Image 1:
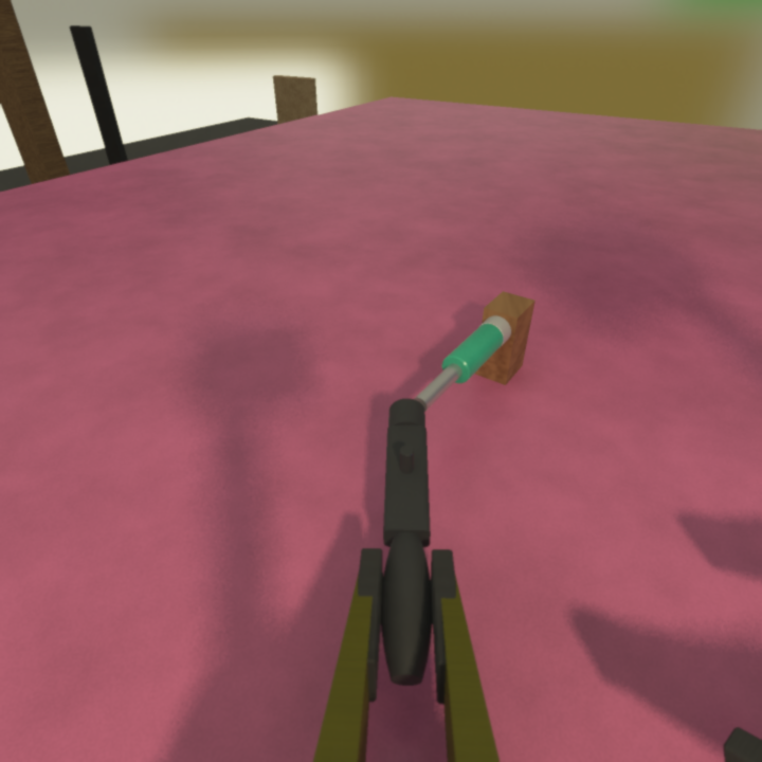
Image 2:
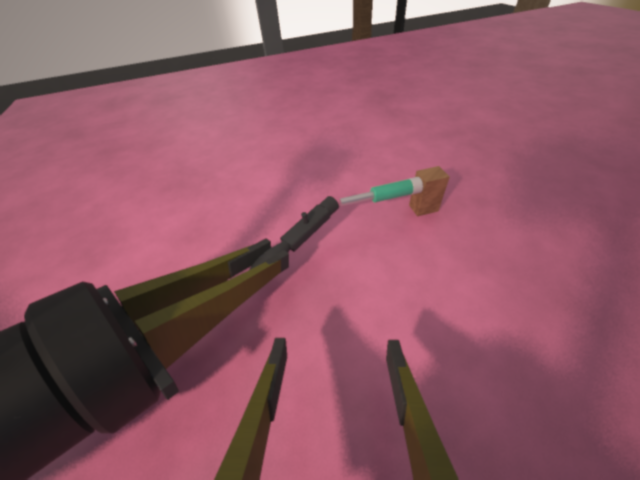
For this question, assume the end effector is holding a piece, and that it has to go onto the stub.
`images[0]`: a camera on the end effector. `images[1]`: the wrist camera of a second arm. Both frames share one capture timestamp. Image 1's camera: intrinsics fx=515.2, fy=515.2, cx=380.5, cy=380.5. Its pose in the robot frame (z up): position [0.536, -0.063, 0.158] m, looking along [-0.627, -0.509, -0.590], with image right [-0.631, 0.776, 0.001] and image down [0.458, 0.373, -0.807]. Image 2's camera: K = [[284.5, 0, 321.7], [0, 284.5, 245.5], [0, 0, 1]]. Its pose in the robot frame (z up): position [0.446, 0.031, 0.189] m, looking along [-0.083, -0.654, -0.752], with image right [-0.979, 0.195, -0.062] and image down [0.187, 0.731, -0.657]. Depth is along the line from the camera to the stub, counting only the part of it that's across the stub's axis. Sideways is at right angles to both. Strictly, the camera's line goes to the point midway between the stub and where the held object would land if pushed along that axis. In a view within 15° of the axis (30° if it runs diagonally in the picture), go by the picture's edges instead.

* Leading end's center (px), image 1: [406, 410]
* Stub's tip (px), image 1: [419, 405]
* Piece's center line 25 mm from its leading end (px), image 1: [406, 461]
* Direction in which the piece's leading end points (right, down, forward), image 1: [0.04, -0.67, 0.74]
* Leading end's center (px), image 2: [333, 202]
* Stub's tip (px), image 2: [340, 202]
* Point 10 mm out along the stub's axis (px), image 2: [329, 205]
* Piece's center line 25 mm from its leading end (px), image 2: [313, 220]
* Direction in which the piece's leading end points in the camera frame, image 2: [0.66, -0.65, 0.38]
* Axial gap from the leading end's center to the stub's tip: 0.59 cm
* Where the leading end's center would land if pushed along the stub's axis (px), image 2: [339, 200]
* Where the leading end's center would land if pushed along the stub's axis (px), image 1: [415, 403]

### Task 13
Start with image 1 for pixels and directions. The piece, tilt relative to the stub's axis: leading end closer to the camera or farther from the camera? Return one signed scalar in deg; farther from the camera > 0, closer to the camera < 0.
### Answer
13.7

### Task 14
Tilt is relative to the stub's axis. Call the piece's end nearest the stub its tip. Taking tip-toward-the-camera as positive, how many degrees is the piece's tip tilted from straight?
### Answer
-13.7 degrees

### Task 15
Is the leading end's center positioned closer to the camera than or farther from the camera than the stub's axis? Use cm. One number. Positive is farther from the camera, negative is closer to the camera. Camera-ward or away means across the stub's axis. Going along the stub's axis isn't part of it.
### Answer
0.11

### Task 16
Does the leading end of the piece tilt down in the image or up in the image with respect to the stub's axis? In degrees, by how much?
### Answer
30.7 deg up

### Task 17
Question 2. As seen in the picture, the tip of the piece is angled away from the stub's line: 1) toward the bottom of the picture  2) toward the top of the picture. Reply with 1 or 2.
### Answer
2

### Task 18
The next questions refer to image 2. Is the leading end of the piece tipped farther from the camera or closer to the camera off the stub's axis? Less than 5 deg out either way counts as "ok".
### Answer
Farther

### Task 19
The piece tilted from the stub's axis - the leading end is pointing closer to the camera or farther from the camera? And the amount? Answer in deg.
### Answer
22.2 deg farther
